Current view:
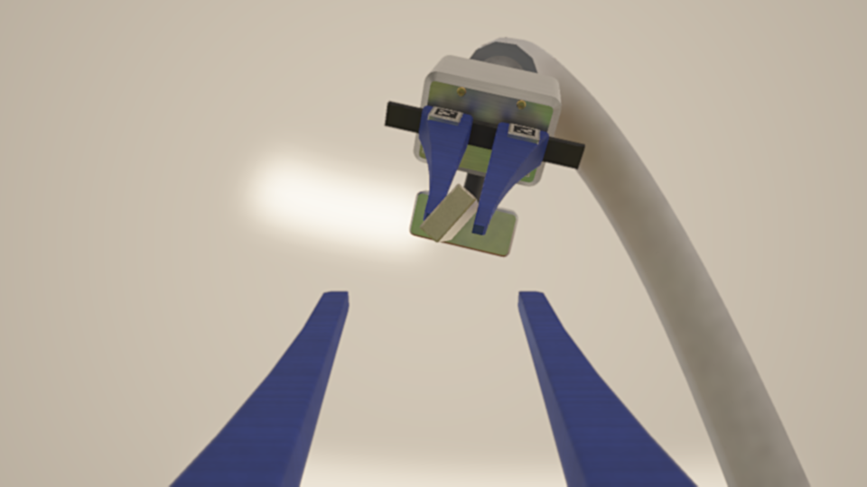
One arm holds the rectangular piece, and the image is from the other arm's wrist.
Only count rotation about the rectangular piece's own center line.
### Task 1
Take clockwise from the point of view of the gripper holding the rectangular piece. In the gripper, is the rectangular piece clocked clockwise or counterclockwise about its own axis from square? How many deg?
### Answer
counterclockwise, 29°

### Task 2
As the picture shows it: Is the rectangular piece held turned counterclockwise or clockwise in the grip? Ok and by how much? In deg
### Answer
clockwise, 29°

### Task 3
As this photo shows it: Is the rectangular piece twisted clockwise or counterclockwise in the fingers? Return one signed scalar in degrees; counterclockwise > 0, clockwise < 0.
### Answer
-29

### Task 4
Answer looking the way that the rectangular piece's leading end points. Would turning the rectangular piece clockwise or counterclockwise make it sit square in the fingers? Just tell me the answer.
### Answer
clockwise
